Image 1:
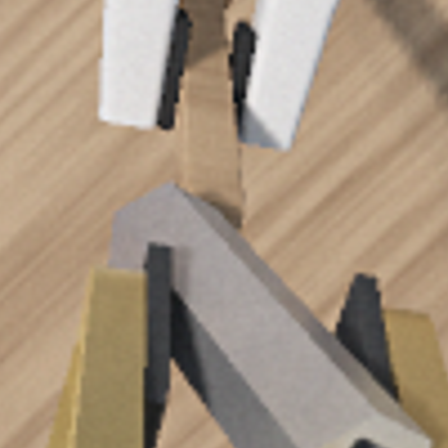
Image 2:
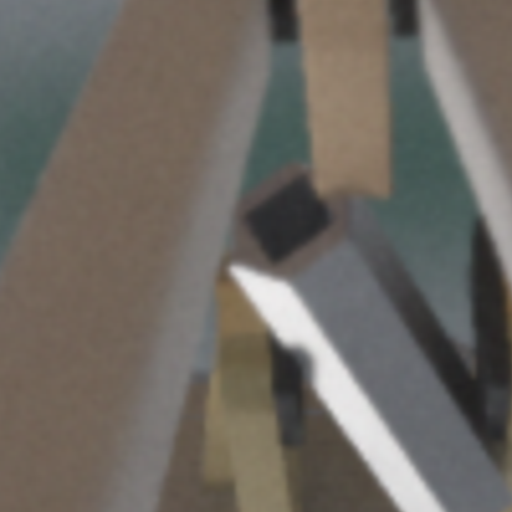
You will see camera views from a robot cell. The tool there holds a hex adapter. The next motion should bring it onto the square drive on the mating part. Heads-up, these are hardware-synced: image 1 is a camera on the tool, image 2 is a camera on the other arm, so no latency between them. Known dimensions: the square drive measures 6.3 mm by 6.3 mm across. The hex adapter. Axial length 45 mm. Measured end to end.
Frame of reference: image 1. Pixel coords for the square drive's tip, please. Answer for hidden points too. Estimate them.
(211, 227)

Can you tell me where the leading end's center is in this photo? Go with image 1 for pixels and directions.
(161, 237)

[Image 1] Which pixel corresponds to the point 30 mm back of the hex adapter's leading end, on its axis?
(283, 386)

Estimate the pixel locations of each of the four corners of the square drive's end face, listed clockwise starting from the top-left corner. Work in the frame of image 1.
(187, 198), (245, 207), (233, 256), (176, 247)

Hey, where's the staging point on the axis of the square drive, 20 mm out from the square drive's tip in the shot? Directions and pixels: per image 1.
(217, 337)

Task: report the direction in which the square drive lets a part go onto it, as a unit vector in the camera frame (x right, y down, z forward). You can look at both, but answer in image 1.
[-0.07, -0.55, 0.83]

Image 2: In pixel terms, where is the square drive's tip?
(353, 163)

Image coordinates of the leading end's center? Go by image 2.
(288, 219)

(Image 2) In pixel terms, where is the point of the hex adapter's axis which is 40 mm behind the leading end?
(445, 455)

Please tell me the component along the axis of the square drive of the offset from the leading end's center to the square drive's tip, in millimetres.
6.1 mm

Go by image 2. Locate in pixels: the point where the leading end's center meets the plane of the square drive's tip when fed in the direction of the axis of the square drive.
(284, 183)

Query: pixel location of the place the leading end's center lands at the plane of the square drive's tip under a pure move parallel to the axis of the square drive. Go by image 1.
(160, 206)

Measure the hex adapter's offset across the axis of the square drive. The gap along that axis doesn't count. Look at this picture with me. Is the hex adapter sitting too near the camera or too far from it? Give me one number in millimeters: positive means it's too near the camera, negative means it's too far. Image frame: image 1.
+2.8 mm

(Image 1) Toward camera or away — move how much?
2.8 mm away from the camera.

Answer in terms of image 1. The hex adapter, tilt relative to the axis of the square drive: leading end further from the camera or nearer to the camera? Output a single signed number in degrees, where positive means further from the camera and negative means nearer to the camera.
+4

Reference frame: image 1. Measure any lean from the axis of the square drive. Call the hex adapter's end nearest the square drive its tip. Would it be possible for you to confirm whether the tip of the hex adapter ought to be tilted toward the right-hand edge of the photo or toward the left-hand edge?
It ought to be tilted toward the right-hand edge.

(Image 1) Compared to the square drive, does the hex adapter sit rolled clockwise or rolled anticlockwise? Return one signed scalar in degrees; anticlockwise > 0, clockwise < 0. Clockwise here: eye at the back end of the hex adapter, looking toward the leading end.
-28

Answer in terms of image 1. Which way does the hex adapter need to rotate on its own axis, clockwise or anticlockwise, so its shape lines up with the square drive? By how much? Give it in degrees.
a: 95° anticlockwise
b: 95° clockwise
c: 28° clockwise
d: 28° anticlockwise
d
